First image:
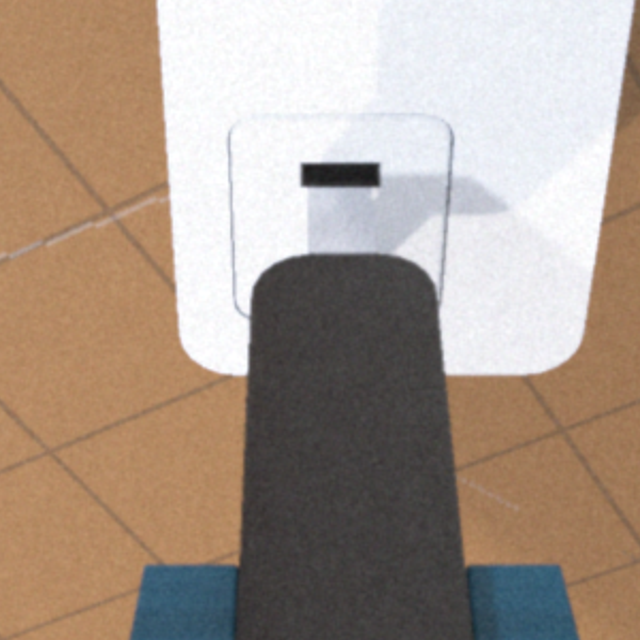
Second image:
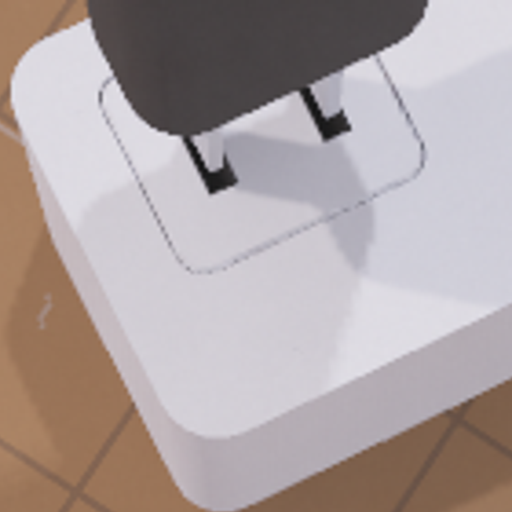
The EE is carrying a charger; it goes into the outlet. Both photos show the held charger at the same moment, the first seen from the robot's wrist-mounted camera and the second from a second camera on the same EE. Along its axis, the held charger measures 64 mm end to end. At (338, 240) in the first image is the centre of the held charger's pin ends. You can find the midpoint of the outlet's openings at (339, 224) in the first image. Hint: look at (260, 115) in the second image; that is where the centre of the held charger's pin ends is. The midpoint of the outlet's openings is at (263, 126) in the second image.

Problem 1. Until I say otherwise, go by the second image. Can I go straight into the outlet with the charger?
Yes. It's lined up and straight, so slide it straight in.
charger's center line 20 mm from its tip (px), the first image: (342, 385)
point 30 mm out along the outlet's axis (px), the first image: (345, 449)
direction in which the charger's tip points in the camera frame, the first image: [0.00, -0.60, 0.80]
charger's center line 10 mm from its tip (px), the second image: (260, 56)
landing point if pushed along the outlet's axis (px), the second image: (260, 127)
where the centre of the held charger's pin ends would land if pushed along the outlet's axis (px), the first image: (338, 226)
